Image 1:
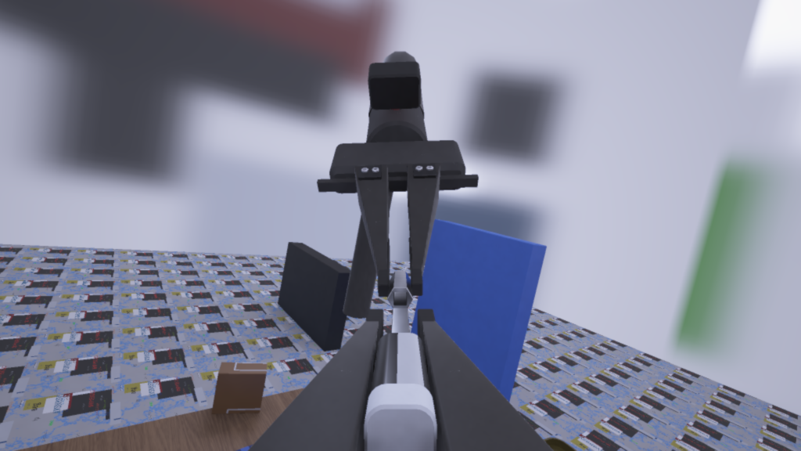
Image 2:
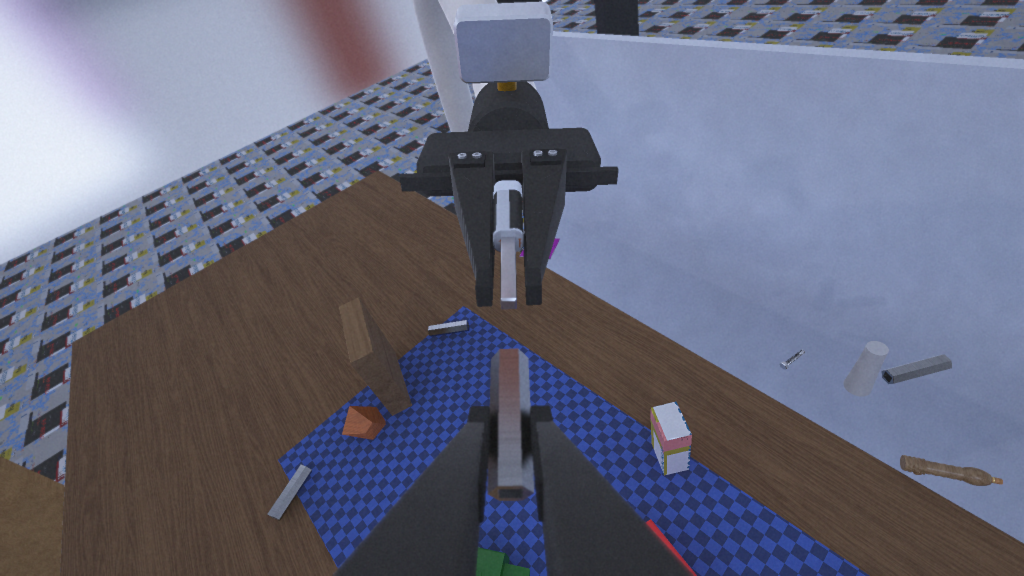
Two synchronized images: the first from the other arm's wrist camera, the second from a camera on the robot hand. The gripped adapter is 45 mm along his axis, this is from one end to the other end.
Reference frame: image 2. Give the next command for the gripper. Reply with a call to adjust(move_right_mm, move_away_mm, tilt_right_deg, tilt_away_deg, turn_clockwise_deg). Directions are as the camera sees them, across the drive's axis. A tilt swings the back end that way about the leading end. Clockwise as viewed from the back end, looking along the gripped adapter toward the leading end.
adjust(-0.1, 0.1, 0, 0, 0)
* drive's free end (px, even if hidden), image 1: [400, 314]
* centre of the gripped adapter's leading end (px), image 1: [400, 298]
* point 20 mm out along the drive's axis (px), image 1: [400, 301]
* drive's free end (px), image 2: [508, 305]
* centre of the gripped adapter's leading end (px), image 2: [509, 357]
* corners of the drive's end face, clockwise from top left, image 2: [501, 300], [515, 300], [515, 309], [502, 309]
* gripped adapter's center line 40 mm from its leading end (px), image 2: [510, 473]
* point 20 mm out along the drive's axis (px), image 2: [509, 346]
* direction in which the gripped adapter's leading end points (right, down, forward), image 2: [-0.01, -0.71, 0.70]
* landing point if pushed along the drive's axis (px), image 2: [509, 304]
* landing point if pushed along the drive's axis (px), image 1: [400, 314]
